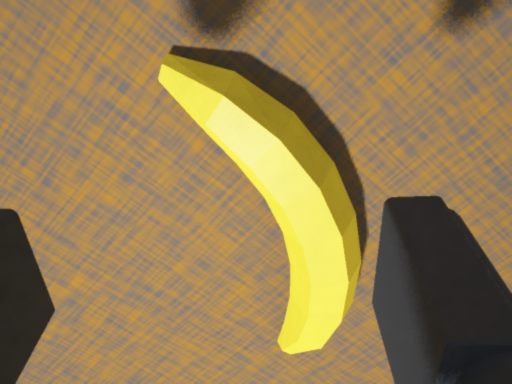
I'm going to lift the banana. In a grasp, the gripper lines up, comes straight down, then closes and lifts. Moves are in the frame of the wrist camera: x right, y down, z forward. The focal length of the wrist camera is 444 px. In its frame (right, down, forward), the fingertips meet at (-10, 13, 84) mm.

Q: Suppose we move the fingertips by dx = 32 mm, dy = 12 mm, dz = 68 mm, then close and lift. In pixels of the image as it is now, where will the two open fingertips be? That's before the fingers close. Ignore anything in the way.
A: (227, 267) and (415, 262)

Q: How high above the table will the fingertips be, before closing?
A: 36 mm

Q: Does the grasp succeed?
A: No

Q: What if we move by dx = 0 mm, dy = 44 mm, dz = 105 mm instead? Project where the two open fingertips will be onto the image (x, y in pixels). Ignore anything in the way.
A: (158, 327) and (309, 324)

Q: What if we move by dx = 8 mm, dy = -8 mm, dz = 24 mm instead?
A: (118, 216) and (382, 209)
